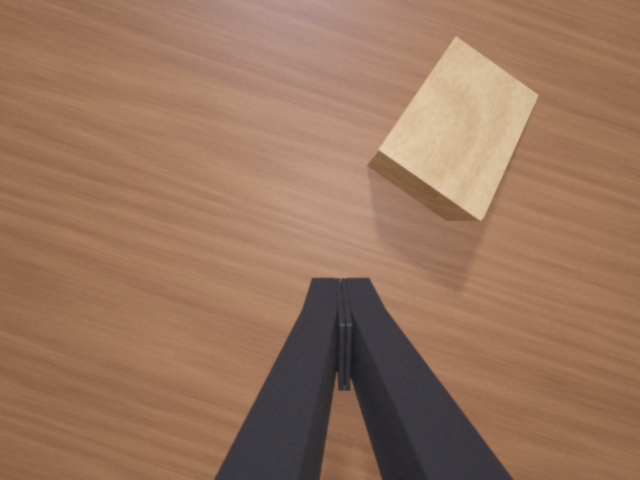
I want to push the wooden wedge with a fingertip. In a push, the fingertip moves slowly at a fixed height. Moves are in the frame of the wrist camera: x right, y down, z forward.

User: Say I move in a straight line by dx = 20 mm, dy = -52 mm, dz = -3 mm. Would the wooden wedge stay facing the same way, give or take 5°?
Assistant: No
